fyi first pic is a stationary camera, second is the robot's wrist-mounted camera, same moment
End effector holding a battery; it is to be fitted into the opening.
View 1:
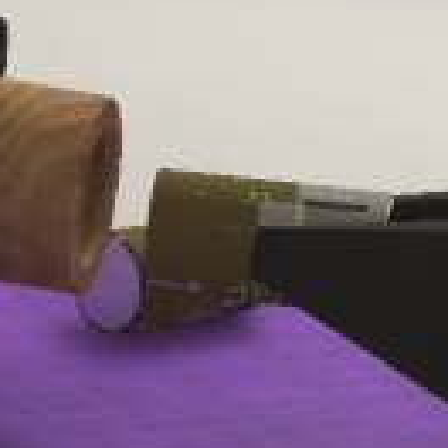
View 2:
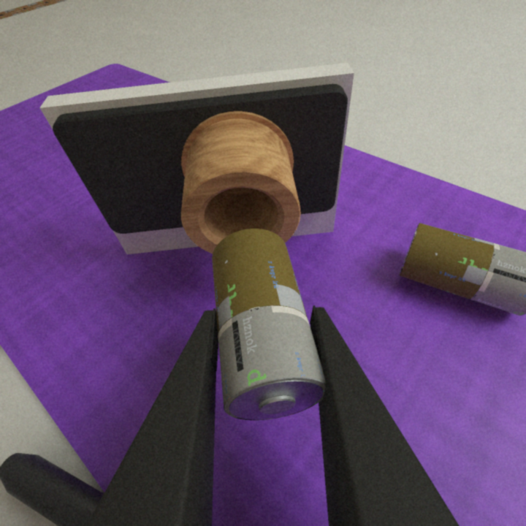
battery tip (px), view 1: x=152, y=229
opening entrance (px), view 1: x=97, y=197
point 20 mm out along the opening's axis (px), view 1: x=189, y=213
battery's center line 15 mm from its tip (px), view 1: x=222, y=237
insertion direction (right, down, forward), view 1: [-0.97, -0.20, 0.12]
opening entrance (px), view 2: x=241, y=221
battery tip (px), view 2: x=249, y=256
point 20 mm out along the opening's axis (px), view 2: x=244, y=264
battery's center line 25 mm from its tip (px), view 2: x=261, y=316
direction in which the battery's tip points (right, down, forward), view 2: [-0.16, -0.73, 0.67]
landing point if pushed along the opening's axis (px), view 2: x=247, y=230
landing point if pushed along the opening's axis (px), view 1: x=97, y=219
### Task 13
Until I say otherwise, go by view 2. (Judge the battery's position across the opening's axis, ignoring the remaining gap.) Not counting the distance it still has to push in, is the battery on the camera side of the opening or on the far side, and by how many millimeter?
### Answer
On the far side, 5 mm.
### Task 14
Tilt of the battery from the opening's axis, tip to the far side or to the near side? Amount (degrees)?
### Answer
3.1 degrees to the far side
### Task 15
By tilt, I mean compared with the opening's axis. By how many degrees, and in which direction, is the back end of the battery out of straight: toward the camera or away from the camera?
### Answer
3.1°, toward the camera
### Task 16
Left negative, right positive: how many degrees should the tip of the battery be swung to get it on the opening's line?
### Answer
4.3°
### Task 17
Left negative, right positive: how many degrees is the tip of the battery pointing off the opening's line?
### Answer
-4.3°
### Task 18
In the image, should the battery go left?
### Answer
Yes
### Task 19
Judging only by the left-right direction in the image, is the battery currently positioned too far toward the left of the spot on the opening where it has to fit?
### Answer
No
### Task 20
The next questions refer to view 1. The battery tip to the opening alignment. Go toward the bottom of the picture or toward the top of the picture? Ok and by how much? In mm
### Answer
5 mm up
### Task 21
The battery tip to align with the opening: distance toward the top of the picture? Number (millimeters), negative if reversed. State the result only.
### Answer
5
